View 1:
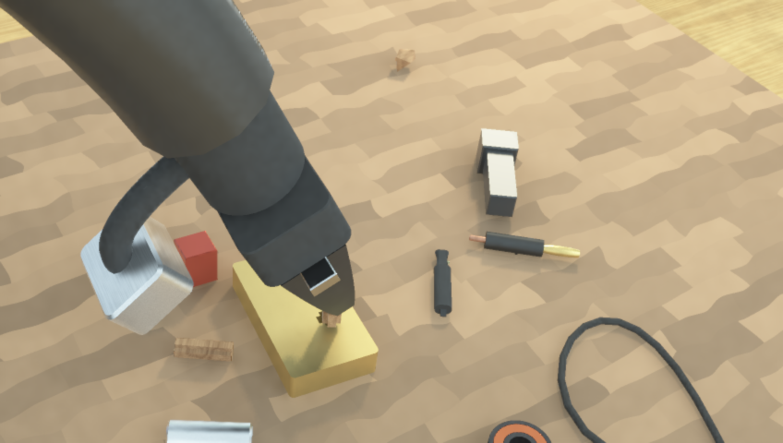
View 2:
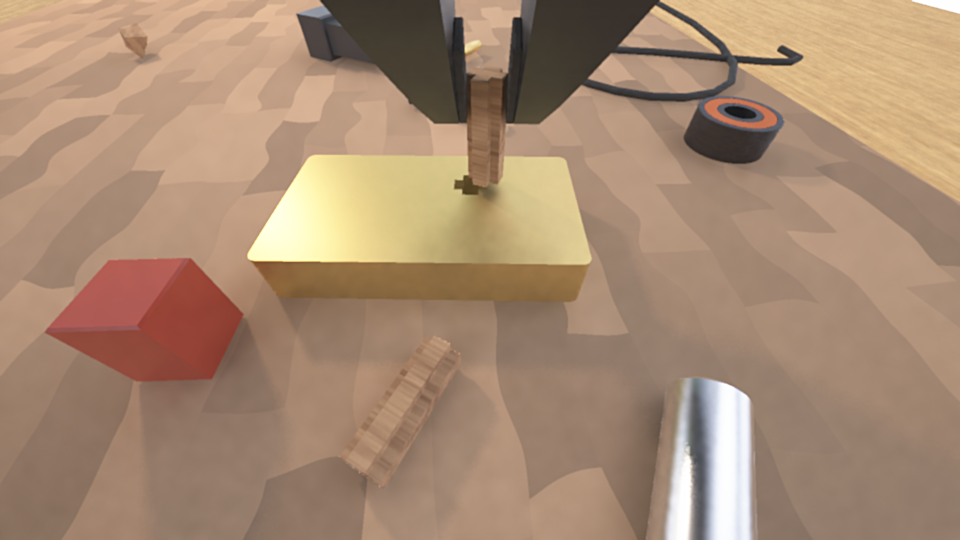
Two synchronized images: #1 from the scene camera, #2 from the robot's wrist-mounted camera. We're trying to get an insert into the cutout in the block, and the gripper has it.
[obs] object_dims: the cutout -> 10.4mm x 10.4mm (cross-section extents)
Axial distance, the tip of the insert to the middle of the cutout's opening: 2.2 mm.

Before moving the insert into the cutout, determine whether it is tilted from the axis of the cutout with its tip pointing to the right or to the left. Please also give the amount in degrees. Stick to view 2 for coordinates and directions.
0°
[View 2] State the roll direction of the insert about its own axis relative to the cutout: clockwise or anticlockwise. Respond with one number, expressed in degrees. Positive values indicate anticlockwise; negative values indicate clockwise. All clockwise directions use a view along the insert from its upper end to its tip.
-22
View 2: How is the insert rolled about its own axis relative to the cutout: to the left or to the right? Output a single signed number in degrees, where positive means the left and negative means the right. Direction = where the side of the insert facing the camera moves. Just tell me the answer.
22
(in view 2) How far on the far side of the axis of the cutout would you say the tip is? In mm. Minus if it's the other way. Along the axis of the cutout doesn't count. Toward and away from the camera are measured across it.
0
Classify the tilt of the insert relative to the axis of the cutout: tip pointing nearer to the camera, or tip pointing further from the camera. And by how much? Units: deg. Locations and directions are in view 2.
0°
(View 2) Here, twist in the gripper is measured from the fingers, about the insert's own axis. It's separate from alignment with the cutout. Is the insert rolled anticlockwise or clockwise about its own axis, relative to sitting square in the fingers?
Clockwise
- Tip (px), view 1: [331, 320]
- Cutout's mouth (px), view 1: [326, 317]
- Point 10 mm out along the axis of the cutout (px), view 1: [327, 304]
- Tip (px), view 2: [485, 177]
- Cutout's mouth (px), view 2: [470, 184]
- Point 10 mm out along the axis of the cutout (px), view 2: [469, 156]
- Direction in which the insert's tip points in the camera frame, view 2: [0.00, 0.65, 0.76]
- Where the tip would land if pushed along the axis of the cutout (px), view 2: [485, 183]
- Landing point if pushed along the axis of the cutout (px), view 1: [330, 323]
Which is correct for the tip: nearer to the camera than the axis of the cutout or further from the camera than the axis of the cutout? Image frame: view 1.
Nearer
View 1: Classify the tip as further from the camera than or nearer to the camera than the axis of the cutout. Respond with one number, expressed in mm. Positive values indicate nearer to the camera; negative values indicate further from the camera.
4
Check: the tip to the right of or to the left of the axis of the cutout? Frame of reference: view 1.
Right
